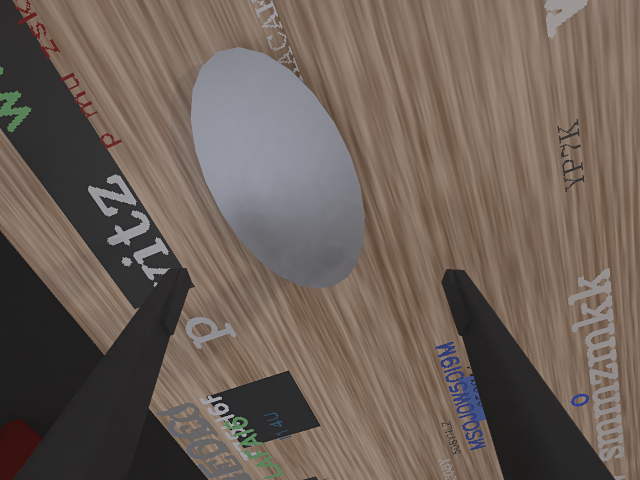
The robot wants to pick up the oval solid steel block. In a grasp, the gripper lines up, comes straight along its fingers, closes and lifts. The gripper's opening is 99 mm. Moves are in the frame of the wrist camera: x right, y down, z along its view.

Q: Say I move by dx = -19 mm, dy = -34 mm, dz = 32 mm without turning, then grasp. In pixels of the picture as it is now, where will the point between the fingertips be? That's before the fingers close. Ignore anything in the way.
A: (278, 197)

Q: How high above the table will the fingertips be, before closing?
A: 33 mm

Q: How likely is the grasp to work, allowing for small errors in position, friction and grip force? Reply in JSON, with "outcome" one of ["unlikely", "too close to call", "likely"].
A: {"outcome": "unlikely"}

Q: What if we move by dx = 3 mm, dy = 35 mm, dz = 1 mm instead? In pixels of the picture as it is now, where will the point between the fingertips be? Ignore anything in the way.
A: (324, 363)

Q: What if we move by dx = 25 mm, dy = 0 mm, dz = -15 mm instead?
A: (389, 278)

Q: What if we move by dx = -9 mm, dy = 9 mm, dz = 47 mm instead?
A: (300, 283)

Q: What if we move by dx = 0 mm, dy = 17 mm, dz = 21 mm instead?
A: (317, 307)

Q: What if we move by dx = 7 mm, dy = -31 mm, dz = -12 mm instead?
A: (335, 190)

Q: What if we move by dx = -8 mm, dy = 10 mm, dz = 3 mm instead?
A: (295, 297)

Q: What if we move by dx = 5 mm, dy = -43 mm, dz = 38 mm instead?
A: (327, 181)
